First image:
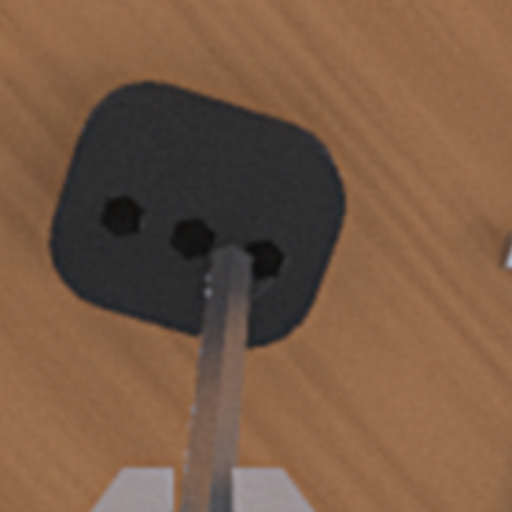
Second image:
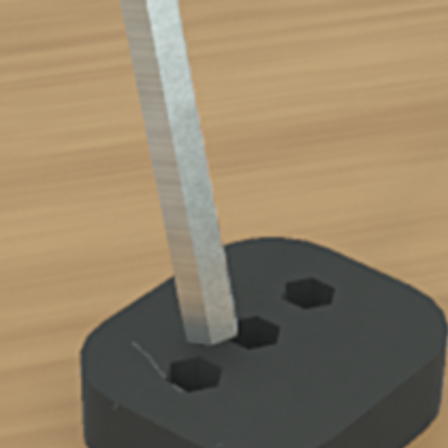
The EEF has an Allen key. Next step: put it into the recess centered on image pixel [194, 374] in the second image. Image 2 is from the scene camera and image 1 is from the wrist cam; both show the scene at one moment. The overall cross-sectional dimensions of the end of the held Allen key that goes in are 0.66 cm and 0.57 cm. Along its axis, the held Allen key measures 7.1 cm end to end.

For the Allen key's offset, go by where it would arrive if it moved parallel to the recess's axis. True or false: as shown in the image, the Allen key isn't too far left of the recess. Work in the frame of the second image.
True

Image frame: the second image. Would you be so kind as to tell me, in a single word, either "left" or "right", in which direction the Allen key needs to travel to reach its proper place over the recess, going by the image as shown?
left

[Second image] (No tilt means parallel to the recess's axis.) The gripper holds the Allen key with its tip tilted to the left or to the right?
The tip is tilted to the right.

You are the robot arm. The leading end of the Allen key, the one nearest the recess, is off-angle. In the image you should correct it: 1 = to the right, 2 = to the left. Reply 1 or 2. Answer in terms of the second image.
2

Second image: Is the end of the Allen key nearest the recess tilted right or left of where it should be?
right

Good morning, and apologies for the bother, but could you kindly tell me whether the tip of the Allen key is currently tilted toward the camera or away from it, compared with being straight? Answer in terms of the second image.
Toward

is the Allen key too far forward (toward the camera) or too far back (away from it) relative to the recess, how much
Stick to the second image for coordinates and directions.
too far back, 4 mm

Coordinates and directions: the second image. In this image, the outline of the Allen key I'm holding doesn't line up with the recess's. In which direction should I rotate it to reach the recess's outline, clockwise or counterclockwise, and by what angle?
Clockwise, 9.6°.
